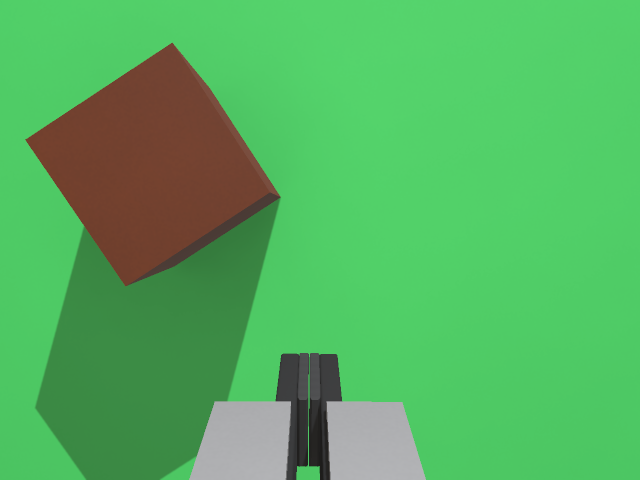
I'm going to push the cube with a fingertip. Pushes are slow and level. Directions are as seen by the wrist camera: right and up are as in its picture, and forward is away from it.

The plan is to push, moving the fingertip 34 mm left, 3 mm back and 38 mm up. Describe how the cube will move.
It slides, and turns clockwise by about 20° (seen from above).

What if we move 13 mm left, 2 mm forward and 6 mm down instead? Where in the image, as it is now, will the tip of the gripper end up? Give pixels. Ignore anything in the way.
(255, 405)
